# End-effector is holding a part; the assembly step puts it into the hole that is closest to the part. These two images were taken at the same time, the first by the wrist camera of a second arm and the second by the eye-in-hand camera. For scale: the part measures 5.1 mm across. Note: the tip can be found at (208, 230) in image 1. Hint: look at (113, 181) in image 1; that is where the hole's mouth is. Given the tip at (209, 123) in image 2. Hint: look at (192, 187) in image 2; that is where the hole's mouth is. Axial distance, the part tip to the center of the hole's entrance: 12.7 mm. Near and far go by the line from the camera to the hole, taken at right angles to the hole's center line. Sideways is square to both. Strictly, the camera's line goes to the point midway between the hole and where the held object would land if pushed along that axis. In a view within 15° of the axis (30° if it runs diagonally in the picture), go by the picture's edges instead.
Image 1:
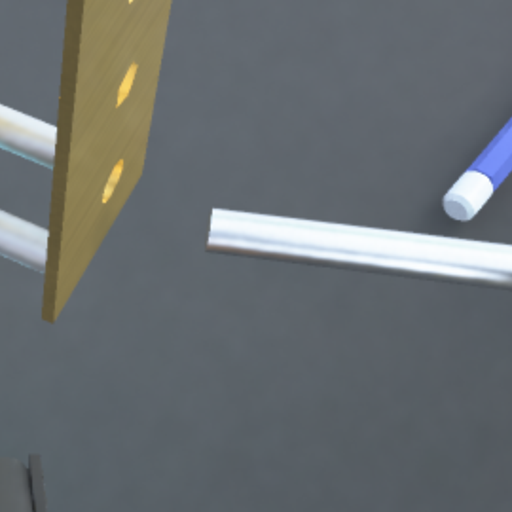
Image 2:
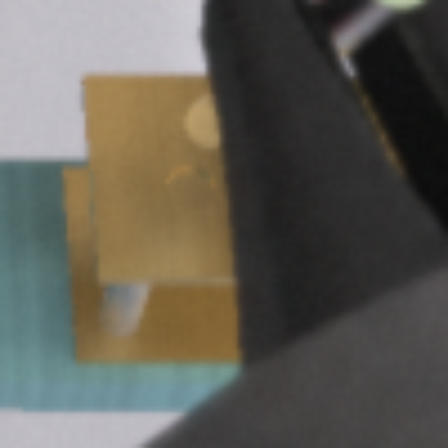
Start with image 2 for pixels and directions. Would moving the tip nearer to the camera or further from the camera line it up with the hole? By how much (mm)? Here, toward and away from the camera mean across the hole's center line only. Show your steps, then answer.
Image 2: tip at (209, 123), hole at (192, 187)
Image 1: tip at (208, 230), hole at (113, 181)
Let g be the gap along the axis, d the offset away from image 2's camera, and s the offset to the right in image 2
s ≈ -0.4 mm
In image 2 it looks 7.0 mm out along the axis: 0.47 g + 0.88 d = 7.0
In image 1 it looks 12.3 mm out along the axis: 0.98 g - 0.17 d - 0.1 s = 12.3
Solving: g = 12.7 mm, d = 1.2 mm
Answer: 1.2 mm nearer
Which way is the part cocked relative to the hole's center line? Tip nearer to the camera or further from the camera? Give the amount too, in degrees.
18 deg further
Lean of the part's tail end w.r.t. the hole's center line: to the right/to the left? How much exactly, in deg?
7 deg right
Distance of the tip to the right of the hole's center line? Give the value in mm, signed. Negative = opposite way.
-0.4
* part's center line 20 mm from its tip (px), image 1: (384, 252)
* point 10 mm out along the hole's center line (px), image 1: (190, 213)
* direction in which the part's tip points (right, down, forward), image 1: [-0.99, -0.14, 0.09]
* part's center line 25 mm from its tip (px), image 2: (259, 83)
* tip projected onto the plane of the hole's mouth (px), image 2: (191, 176)
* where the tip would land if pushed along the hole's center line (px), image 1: (108, 188)
